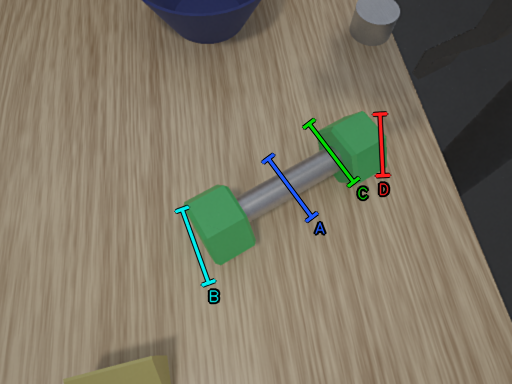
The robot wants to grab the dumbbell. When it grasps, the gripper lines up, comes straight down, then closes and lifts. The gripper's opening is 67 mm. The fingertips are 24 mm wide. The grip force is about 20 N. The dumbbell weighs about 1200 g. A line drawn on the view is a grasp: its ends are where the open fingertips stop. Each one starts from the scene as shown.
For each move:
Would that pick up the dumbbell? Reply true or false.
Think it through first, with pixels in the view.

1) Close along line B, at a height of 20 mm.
Open fingertips: (182, 209) and (208, 282)
Way in: a finger hits the dumbbell at (192, 198).
Answer: false

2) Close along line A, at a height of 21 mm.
Open fingertips: (268, 158) and (311, 217)
Way in: clear.
The fingers overlap it by 18 mm from their tips.
Width at the pads: 23 mm
Once gripped, the pads press on it head-on.
Weight: about 1200 g
Center of mass: (288, 184), 1 mm horizontally from the middle of where it's gripped
The pads can hold that.
Answer: true
